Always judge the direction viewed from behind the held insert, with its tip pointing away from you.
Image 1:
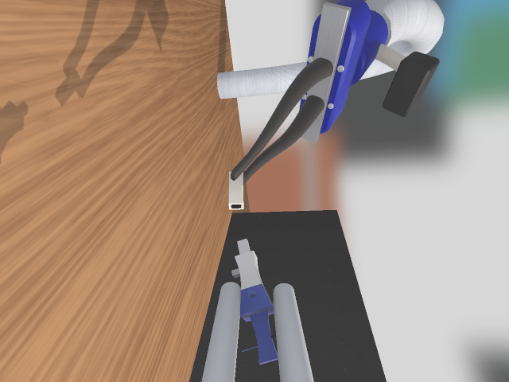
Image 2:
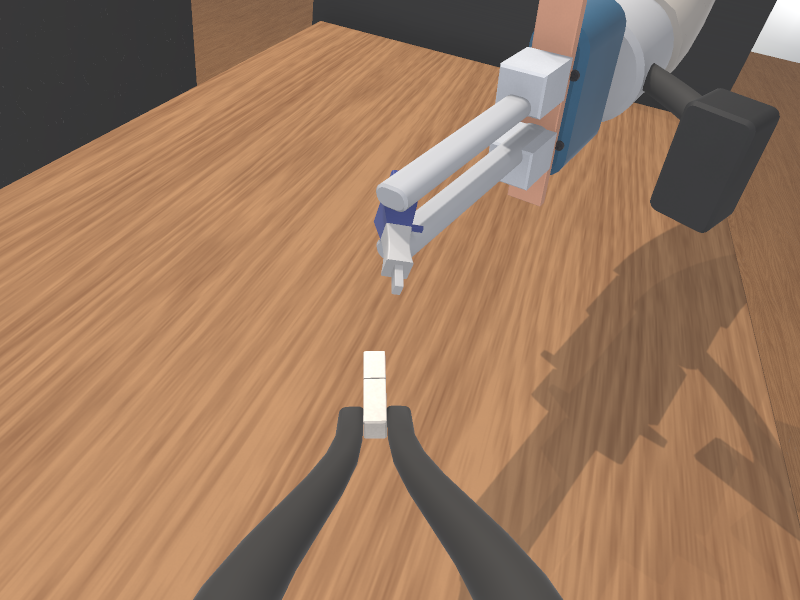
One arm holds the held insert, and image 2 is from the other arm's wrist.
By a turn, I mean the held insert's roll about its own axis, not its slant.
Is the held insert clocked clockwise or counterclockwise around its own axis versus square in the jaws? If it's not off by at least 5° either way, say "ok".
Counterclockwise

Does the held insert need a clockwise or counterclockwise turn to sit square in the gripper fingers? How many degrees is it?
Clockwise, 13.2°
